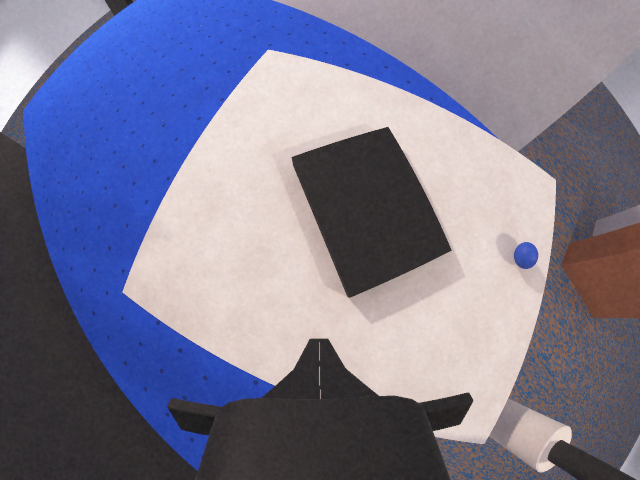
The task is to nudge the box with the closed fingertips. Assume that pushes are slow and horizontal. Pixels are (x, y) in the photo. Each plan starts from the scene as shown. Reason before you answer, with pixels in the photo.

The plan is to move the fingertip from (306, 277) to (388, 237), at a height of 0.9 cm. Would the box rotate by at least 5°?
Center of mass: (371, 205)
Looking along the push, its line passes 4.0 cm right of the center of mass.
Pushing on the right turns it counterclockwise.
Answer: Yes

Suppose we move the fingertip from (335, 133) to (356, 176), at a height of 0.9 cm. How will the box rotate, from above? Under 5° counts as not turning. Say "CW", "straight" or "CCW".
Center of mass: (371, 205)
The line of the push goes through the center of mass.
That leaves almost no lever to turn it.
Answer: straight

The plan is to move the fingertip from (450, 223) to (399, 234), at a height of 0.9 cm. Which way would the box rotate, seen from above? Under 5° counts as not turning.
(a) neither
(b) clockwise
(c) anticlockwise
Center of mass: (371, 205)
Looking along the push, its line passes 3.8 cm left of the center of mass.
Pushing on the left turns it clockwise.
Answer: b

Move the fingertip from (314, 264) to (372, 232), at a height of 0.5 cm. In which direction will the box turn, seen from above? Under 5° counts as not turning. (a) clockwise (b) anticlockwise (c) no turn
Center of mass: (371, 205)
Looking along the push, its line passes 2.6 cm right of the center of mass.
Pushing on the right turns it counterclockwise.
Answer: b

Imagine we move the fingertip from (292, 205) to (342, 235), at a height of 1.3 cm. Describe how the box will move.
Center of mass: (371, 205)
Looking along the push, its line passes 4.6 cm right of the center of mass.
Pushing on the right turns it counterclockwise.
Answer: It slides, and turns counterclockwise by about 15° (seen from above).

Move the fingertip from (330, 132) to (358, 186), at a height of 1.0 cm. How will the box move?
Center of mass: (371, 205)
Looking along the push, its line passes 0.3 cm right of the center of mass.
That leaves almost no lever to turn it.
Answer: It slides along with almost no turn.
